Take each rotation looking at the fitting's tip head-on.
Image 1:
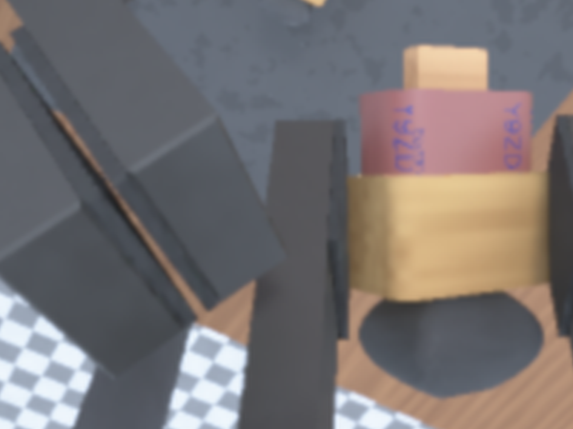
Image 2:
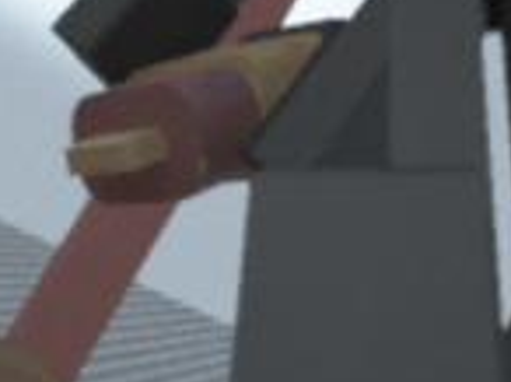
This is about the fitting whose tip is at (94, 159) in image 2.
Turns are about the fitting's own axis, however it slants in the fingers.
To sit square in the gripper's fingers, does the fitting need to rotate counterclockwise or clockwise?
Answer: Clockwise
